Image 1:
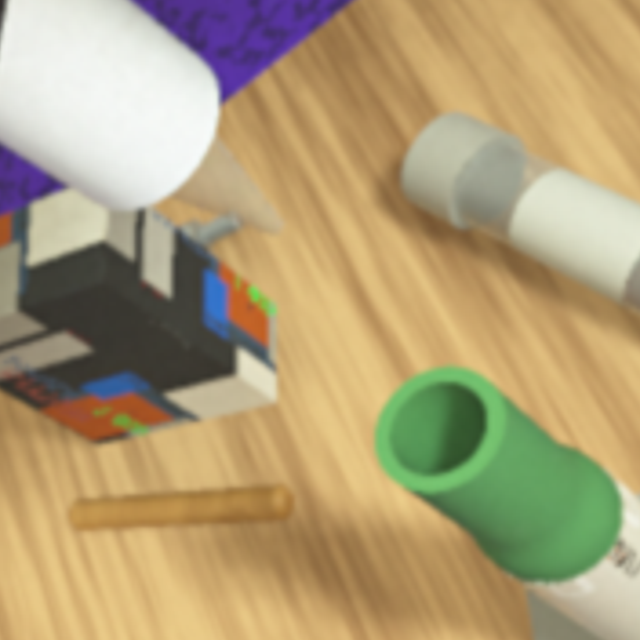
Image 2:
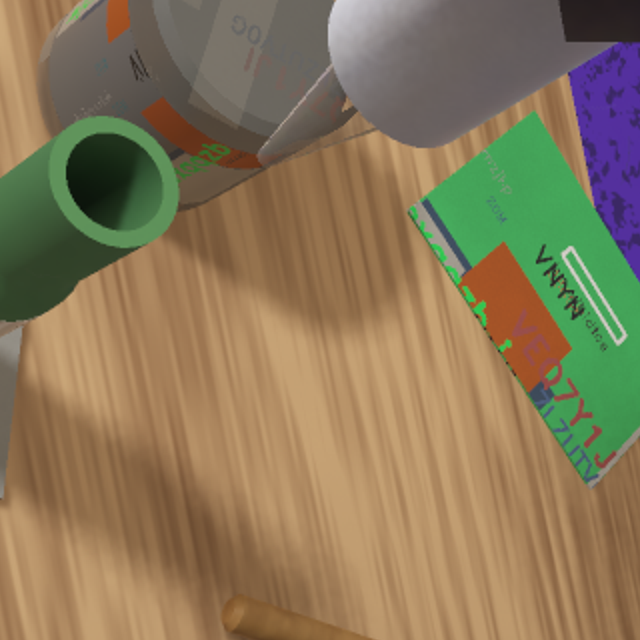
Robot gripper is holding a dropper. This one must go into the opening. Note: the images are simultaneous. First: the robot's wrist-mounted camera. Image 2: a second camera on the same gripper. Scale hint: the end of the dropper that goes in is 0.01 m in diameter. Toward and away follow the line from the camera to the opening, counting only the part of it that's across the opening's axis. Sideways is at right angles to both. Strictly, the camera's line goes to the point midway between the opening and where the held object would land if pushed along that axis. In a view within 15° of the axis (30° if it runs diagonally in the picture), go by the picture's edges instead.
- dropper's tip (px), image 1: (275, 226)
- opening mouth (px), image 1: (437, 428)
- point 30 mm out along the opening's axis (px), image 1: (326, 340)
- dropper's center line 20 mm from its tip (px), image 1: (177, 154)
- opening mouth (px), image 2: (115, 181)
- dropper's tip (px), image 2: (265, 158)
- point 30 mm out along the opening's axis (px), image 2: (226, 110)
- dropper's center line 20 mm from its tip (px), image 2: (369, 86)
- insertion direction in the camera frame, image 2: [-0.67, 0.14, 0.73]
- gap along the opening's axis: 0.041 m
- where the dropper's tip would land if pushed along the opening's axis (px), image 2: (104, 250)
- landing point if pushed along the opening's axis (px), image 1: (432, 362)
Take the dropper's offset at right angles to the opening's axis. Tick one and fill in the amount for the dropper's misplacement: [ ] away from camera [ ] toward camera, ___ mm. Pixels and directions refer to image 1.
Away from camera, 7 mm
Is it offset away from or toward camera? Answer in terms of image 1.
Away
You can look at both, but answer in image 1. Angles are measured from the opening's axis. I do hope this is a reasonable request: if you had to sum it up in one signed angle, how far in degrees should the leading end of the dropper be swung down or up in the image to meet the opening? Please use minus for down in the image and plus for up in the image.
-3°
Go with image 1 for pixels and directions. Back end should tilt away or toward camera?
away
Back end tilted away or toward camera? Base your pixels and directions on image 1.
toward
